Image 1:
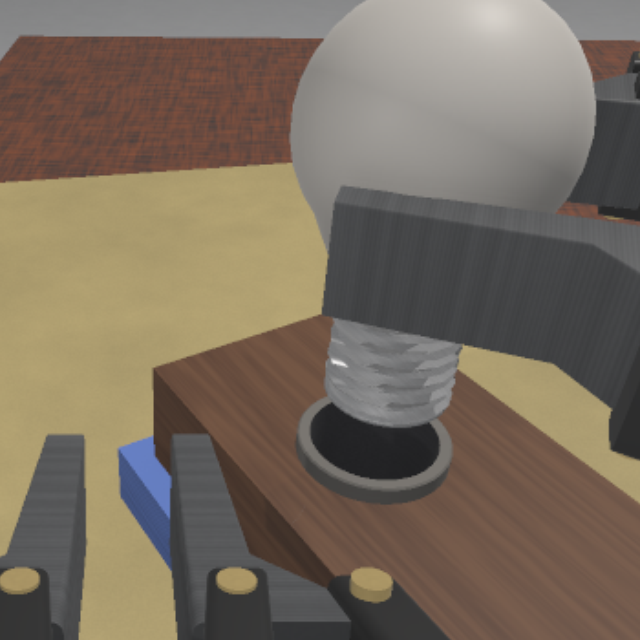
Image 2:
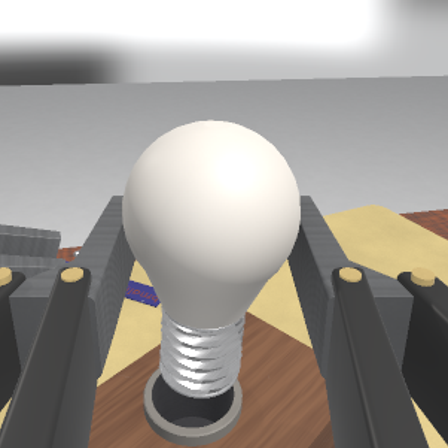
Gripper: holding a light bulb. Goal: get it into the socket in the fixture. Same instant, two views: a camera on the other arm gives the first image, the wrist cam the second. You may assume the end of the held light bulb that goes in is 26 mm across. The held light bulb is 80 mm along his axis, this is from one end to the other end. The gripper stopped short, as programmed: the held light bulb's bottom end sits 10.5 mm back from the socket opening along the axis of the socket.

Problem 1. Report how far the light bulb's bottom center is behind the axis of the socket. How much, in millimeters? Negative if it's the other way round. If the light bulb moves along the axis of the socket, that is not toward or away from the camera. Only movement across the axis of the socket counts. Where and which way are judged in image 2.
-0.6
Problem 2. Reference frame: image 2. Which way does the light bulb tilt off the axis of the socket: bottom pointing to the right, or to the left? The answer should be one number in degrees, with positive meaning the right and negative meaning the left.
-2.5
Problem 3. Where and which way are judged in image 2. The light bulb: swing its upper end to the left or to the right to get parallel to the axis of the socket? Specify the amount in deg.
2.5° left
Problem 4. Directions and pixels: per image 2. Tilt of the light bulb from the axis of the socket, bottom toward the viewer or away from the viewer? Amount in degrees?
0.2° away
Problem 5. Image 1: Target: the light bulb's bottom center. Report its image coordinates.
(384, 392)
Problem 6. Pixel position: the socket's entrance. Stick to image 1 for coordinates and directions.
(374, 435)
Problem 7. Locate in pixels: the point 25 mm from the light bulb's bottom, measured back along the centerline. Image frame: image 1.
(404, 287)
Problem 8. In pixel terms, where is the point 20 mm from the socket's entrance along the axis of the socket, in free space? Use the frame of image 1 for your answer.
(387, 360)
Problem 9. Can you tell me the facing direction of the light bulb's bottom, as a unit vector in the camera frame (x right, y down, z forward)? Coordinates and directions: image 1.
[0.01, 0.83, 0.56]
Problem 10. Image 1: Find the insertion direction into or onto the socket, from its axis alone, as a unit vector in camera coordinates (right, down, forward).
[0.03, 0.80, 0.59]
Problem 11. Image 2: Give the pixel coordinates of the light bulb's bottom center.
(199, 367)
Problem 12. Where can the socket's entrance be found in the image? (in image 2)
(193, 391)
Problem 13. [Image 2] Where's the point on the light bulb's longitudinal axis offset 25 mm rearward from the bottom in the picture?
(204, 302)
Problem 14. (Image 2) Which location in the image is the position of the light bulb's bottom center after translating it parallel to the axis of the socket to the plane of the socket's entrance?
(198, 393)
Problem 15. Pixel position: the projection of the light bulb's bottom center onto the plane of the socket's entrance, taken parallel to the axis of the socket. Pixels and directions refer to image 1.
(377, 430)
